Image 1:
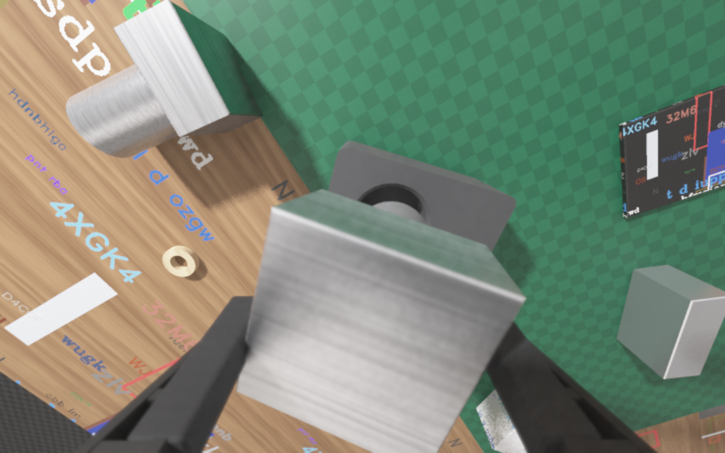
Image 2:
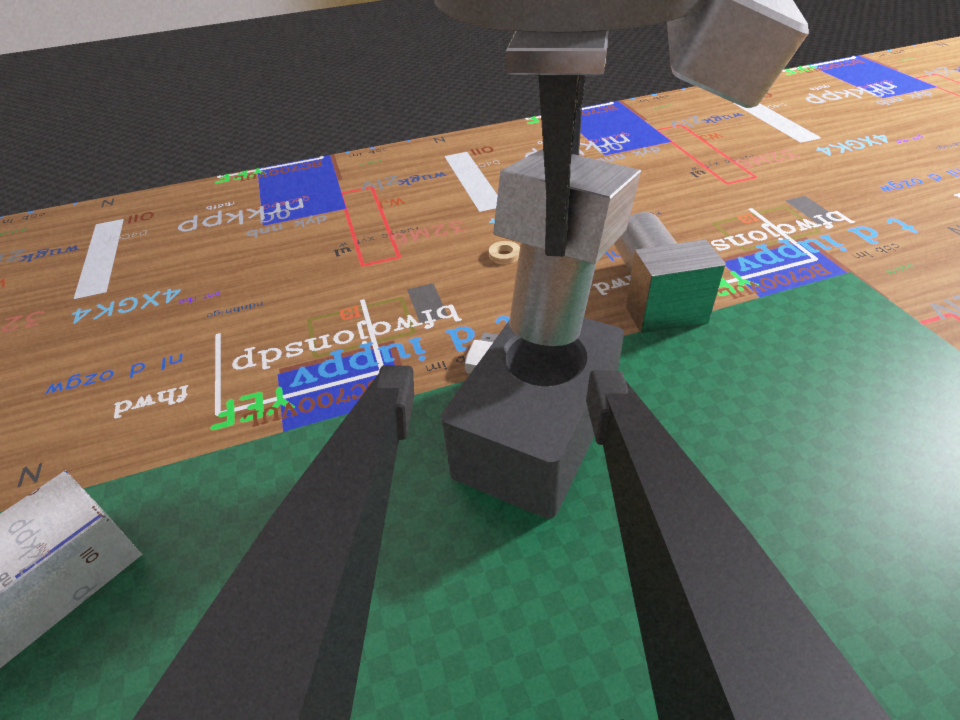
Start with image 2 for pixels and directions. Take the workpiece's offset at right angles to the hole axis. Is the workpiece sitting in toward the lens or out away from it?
out

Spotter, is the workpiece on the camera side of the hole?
No

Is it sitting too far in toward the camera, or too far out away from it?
Too far out away from it

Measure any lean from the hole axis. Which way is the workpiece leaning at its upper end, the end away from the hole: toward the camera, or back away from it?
Back away from it

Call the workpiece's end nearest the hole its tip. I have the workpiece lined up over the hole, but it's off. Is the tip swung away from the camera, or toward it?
Toward the camera.

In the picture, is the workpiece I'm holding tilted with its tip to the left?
Yes
